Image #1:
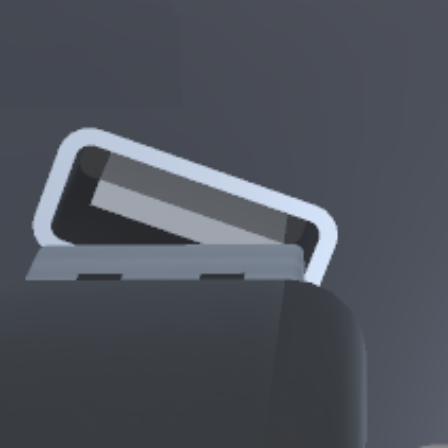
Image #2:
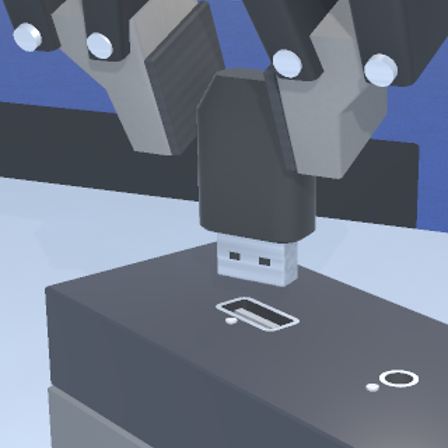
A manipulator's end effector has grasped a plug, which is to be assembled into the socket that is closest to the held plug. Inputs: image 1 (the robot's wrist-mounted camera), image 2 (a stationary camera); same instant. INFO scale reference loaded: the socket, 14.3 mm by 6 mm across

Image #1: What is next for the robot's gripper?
Roll the plug 21 degrees clockwise, as seen from its rear end. Then slide it straight in.
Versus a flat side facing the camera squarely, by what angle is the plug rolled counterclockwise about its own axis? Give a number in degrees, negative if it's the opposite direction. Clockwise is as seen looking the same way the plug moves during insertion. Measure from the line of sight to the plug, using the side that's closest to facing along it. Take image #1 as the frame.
16
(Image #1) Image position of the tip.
[172, 290]
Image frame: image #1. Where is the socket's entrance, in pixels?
[185, 230]
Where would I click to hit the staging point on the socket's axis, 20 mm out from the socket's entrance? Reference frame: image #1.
[130, 426]
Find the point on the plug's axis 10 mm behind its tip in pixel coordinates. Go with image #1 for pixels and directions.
[144, 392]
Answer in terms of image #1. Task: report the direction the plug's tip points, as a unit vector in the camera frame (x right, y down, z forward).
[-0.01, -0.20, 0.98]
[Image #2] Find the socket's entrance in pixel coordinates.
[257, 313]
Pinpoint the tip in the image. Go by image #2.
[257, 276]
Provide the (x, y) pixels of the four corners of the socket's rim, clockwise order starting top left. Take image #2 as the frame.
[219, 306], [245, 298], [295, 321], [269, 329]
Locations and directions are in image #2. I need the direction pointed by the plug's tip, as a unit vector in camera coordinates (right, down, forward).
[0.01, 0.94, 0.34]
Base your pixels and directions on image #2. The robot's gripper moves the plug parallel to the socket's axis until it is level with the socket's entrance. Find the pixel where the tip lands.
[257, 314]
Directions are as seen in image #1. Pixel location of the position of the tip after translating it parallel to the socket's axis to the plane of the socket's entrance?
[188, 231]
